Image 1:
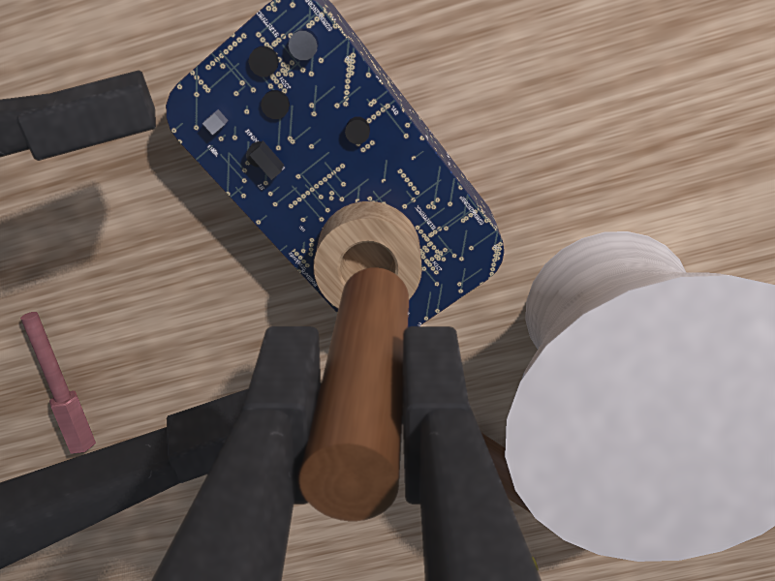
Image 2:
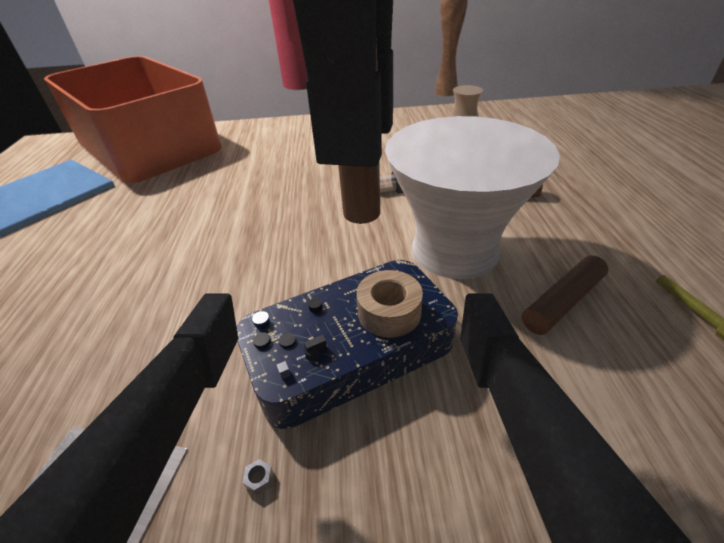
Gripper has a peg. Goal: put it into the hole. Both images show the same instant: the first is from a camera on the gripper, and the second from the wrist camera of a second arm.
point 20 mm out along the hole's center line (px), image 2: [389, 257]
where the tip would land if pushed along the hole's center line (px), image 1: [377, 230]
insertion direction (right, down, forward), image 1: [0.00, -0.44, 0.90]
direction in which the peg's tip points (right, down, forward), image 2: [0.05, 0.71, 0.70]
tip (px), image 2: [361, 212]
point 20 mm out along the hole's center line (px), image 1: [366, 303]
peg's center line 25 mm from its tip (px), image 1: [366, 359]
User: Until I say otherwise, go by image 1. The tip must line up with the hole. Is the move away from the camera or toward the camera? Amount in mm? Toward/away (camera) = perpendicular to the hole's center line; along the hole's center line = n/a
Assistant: 11.1 mm away
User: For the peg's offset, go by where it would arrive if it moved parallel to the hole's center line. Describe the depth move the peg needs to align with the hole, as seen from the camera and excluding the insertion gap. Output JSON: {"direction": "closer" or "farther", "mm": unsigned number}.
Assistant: {"direction": "farther", "mm": 11.1}
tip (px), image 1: [375, 298]
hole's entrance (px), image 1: [367, 269]
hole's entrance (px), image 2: [389, 292]
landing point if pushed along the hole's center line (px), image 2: [365, 285]
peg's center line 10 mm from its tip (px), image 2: [360, 189]
